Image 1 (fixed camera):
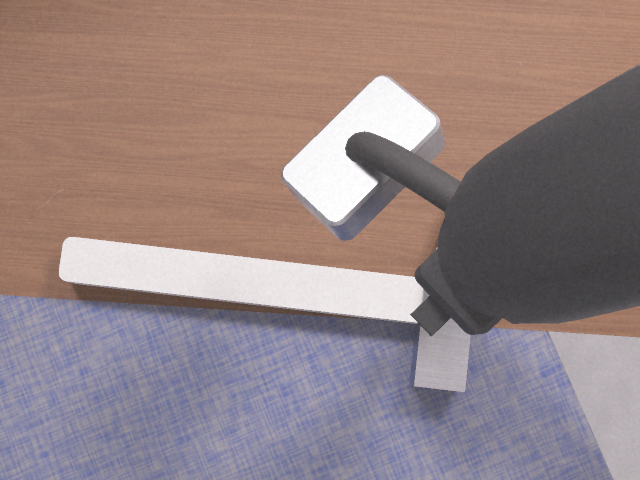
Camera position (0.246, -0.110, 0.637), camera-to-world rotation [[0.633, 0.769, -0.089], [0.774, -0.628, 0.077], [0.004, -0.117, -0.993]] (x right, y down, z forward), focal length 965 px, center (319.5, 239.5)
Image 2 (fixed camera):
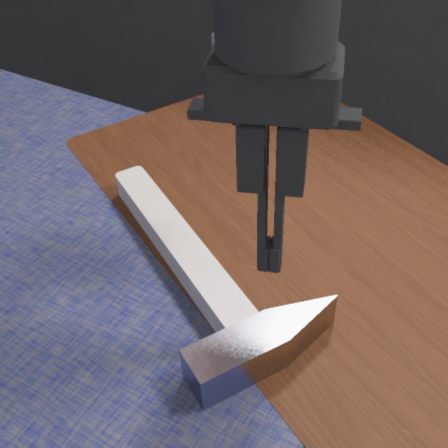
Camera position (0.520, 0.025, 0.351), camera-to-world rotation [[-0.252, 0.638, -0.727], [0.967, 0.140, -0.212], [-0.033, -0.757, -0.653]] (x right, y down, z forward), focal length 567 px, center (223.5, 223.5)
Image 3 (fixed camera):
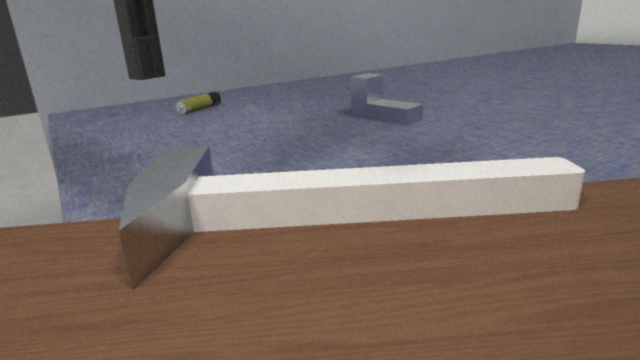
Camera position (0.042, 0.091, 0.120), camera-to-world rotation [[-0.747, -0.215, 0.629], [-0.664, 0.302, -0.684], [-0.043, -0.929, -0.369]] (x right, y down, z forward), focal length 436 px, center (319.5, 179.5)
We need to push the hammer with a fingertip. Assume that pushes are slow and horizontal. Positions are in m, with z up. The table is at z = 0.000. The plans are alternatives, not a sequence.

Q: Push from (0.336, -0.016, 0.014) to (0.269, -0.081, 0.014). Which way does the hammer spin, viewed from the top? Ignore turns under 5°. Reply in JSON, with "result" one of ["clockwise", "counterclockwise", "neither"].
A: {"result": "clockwise"}

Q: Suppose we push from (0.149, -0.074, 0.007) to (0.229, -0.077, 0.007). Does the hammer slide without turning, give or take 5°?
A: No.

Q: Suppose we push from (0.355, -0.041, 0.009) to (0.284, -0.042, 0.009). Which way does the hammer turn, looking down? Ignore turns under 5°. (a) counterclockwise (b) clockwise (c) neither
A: b

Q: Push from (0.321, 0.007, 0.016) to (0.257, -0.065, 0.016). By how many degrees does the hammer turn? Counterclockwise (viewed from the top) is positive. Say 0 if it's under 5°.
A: -32

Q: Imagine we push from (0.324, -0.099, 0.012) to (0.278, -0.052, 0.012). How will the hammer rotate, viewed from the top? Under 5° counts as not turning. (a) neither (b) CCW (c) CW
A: a

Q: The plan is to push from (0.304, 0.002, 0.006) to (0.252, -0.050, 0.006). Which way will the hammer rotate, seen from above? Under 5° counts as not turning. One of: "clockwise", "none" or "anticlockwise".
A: none

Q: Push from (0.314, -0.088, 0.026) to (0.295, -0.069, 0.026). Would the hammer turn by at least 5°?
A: No.
